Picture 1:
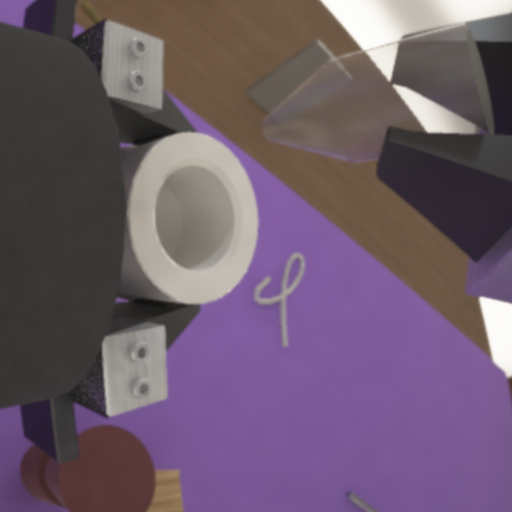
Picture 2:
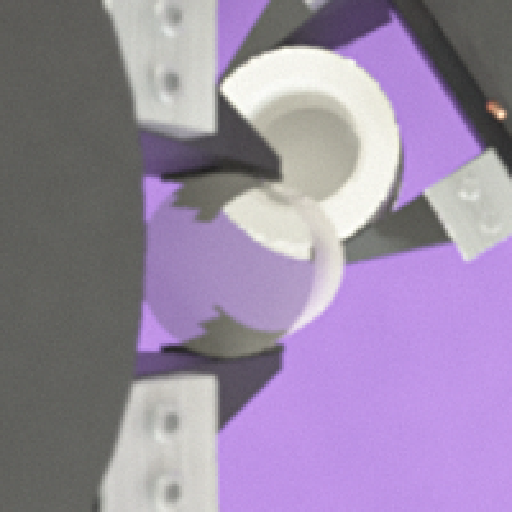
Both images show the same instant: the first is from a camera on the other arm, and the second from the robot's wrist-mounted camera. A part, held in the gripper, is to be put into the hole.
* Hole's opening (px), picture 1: [201, 217]
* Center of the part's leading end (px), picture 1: [269, 129]
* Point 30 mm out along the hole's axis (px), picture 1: [297, 208]
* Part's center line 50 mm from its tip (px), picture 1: [460, 85]
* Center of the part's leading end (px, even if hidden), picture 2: [294, 256]
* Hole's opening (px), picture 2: [298, 144]
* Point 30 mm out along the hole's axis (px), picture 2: [279, 115]
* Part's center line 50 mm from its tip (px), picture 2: [232, 264]
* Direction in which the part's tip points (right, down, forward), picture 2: [0.15, 0.04, 0.99]
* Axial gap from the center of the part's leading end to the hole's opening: 14 mm
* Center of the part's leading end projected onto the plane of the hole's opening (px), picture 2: [302, 259]
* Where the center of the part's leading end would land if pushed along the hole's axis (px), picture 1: [231, 138]

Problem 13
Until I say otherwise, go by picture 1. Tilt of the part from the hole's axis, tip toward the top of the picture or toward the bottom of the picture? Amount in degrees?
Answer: 0°

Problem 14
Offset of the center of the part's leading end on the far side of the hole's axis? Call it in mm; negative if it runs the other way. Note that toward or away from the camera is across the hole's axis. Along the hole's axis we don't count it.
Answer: 16

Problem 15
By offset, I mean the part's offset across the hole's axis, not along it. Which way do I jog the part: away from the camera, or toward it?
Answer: toward

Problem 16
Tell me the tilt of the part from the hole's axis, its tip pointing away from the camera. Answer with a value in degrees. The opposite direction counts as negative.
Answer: -5

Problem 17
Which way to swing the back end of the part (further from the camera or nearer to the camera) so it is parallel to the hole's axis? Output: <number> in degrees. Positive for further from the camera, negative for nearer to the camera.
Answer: -5
